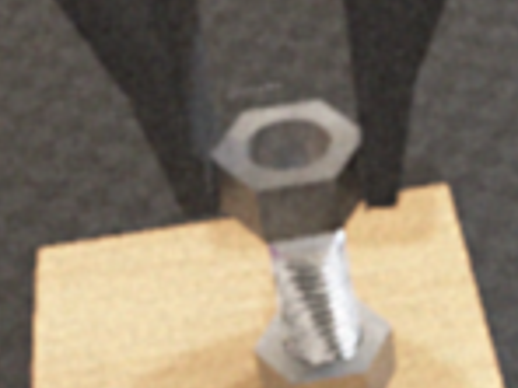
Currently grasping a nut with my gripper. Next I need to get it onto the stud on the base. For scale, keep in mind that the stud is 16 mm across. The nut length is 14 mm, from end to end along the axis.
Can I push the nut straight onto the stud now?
Yes. It's lined up and straight, so push it straight on.
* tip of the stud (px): [304, 232]
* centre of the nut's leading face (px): [298, 199]
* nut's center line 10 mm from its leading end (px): [290, 159]
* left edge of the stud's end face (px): [268, 238]
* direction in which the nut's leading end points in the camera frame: [0.00, 0.76, 0.65]
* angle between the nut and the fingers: 7°
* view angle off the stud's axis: 51°
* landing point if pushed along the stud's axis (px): [304, 232]
